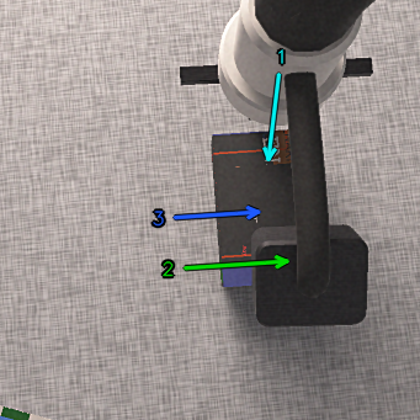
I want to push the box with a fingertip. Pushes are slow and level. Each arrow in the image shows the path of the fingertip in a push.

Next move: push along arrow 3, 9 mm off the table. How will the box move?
It slides along with almost no turn.
